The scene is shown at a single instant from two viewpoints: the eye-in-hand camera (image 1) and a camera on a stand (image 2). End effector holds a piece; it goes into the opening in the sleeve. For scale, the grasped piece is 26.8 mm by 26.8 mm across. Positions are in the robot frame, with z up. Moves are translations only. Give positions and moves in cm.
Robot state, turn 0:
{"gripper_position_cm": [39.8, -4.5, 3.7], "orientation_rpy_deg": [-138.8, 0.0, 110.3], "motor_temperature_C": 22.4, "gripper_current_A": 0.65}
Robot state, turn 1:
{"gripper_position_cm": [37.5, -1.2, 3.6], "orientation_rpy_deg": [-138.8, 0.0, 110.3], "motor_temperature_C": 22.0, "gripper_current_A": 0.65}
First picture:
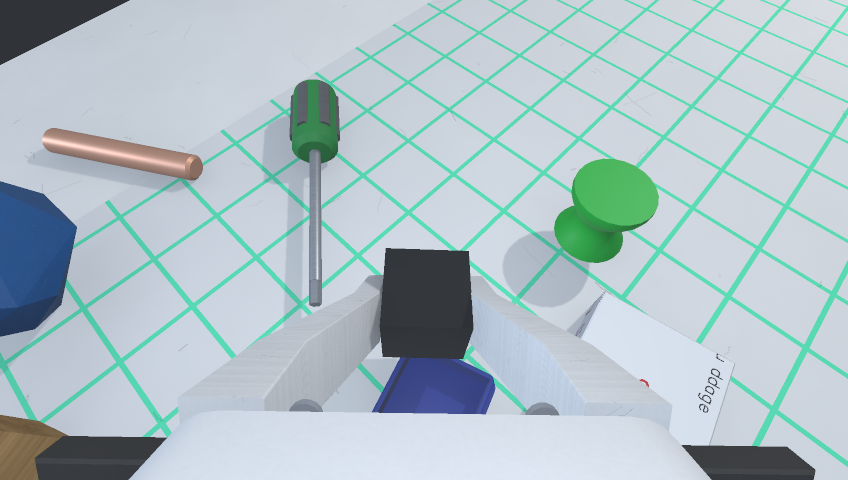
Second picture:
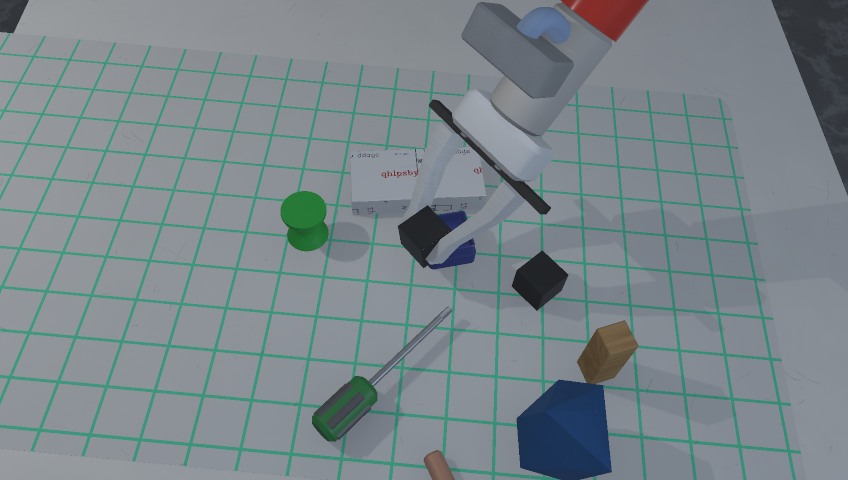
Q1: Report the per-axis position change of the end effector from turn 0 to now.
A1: [-2.3, 3.3, -0.1]
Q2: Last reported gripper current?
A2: 0.65 A
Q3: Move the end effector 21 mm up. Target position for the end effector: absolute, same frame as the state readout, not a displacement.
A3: [37.5, -1.2, 5.7]
